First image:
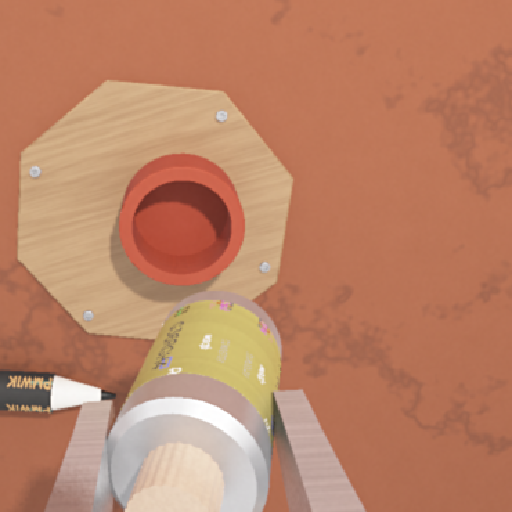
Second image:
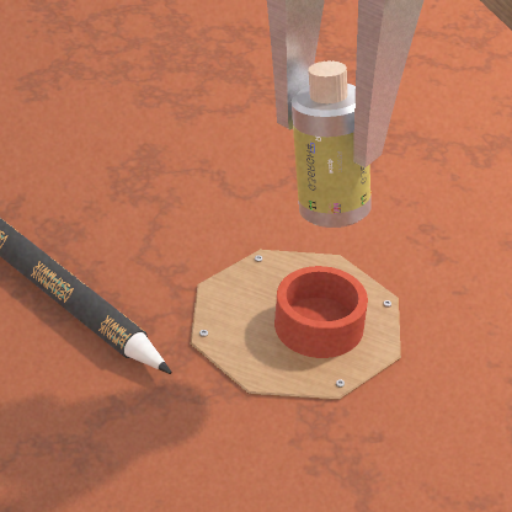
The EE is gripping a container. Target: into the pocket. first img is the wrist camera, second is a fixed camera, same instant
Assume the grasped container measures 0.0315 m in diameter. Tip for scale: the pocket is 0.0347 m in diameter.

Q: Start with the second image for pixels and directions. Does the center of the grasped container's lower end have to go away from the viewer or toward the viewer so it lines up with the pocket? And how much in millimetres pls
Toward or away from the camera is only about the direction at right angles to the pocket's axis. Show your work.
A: The second image: leading end at [335, 211], pocket at [322, 296]
The first image: leading end at [220, 343], pocket at [181, 228]
Let g be the gap along the axis, d the offset away from the second image's camera, and s the offset to the right in the second image
s ≈ 1.7 mm
In the second image it looks 37.2 mm out along the axis: 0.73 g + 0.68 d = 37.2
In the first image it looks 30.8 mm out along the axis: 0.35 g - 0.8 d - 0.49 s = 30.8
Solving: g = 62.4 mm, d = -12.3 mm
Final answer: away, 12.3 mm
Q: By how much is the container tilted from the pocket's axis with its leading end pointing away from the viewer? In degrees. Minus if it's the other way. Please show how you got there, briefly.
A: If it were straight, the container would be seen about 51° from end-on
It's seen about 60° from end-on
Its back end leans 60 - 51 = 9° away from the viewer, so its leading end points toward the viewer
Final answer: -9
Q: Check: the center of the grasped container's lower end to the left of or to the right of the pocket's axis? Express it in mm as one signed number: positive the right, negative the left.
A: 1.7
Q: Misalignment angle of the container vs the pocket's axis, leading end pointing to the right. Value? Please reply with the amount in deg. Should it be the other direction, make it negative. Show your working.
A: Leading end at [335, 211]
50 mm back along its center line: [329, 107]
If it were straight, that would be at [345, 118]
The difference has a component of 17.3 px to the left
At about 2.42 px/mm, that's 17.3 / 2.42 = 7.1 mm
Its back end leans asin(7.1 / 50) = 8° that way, so its leading end points to the right
Final answer: 8
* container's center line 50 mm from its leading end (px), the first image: [187, 462]
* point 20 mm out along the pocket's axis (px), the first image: [183, 250]
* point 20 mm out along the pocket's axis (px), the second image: [325, 264]
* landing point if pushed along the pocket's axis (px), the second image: [323, 314]
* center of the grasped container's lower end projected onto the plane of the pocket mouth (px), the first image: [206, 253]
